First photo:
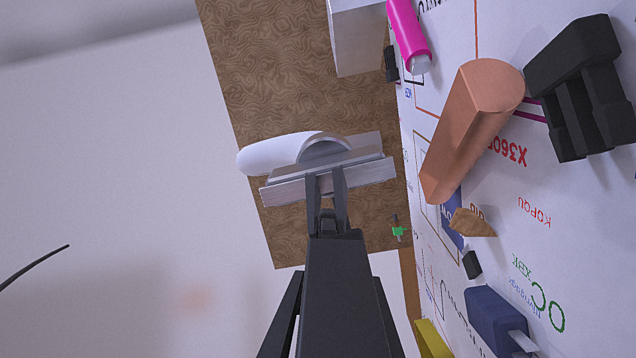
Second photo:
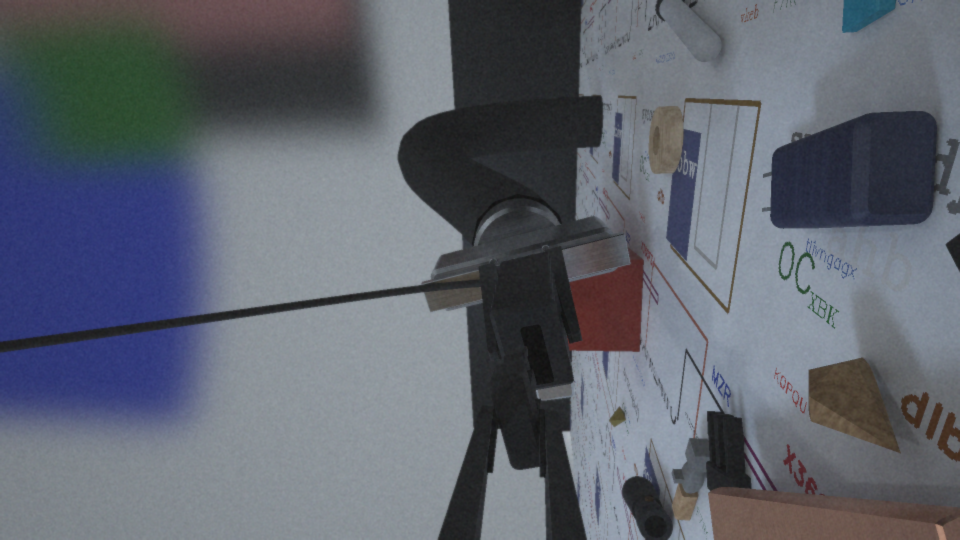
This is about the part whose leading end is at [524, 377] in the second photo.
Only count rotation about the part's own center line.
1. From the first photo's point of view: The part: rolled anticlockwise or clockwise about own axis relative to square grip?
Clockwise
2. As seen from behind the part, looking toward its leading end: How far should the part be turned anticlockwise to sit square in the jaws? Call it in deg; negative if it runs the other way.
-17.2
